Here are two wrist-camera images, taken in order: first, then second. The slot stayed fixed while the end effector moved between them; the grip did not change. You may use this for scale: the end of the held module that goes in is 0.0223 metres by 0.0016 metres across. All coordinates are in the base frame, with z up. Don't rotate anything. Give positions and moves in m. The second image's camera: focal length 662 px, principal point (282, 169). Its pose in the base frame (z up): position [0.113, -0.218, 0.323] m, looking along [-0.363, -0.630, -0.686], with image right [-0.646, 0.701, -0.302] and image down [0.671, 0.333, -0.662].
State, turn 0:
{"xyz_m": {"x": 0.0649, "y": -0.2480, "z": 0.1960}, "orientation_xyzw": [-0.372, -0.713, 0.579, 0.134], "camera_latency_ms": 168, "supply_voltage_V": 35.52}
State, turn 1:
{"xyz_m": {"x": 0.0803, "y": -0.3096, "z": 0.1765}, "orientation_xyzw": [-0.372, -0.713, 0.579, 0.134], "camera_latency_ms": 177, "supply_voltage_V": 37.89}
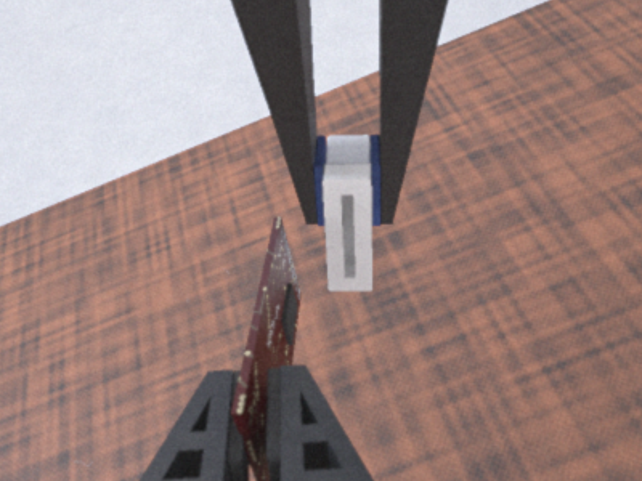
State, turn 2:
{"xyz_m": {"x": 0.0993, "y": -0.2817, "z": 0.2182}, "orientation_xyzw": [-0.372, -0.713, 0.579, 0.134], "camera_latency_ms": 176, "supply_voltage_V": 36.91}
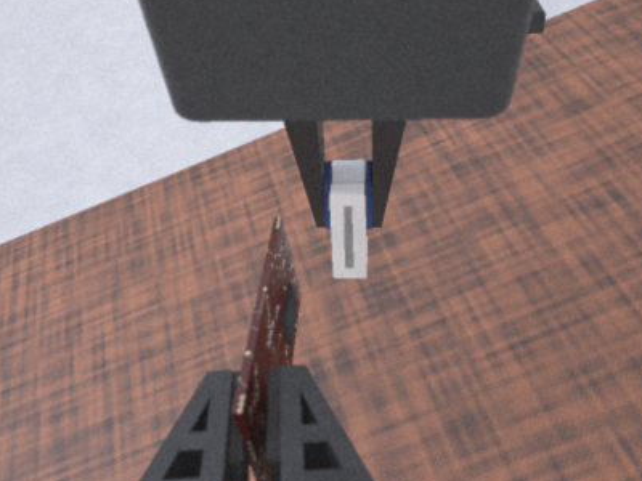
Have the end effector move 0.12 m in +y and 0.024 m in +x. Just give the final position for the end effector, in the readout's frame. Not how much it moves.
{"x": 0.1233, "y": -0.1617, "z": 0.2182}

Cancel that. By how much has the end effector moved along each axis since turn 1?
{"x": 0.0190, "y": 0.0279, "z": 0.0417}
